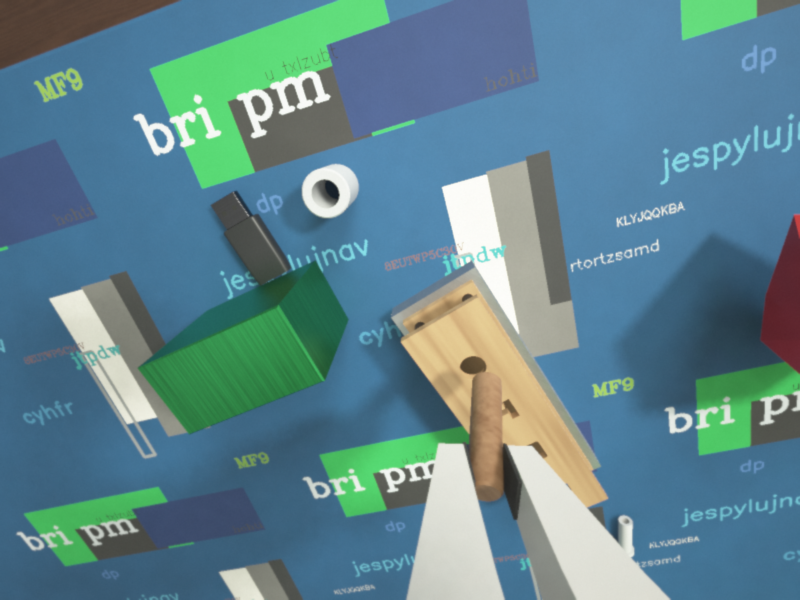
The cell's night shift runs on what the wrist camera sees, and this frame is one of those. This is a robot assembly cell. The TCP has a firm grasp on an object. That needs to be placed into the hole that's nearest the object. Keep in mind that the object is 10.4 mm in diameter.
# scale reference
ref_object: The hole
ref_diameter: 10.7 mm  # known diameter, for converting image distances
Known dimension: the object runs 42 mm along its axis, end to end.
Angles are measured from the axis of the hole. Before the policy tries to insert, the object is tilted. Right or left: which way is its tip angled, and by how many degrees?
Right, 12 degrees
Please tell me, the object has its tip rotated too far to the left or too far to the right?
Too far to the right.
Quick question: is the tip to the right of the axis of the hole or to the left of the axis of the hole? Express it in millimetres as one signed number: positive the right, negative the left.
4
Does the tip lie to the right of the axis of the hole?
Yes
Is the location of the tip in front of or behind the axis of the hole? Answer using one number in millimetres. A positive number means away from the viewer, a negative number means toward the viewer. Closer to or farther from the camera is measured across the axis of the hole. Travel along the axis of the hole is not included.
-4
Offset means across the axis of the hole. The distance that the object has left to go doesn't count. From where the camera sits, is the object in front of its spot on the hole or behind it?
in front
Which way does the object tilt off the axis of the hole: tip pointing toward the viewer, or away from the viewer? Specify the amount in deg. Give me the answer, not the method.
Toward, 14°
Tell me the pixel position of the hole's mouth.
[473, 367]
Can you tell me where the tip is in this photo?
[486, 380]
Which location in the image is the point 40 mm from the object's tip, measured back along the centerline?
[484, 487]
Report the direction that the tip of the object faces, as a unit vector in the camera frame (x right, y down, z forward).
[0.17, -0.61, 0.77]
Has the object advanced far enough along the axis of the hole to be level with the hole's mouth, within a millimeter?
No
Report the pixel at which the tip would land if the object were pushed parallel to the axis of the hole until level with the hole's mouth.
[480, 357]
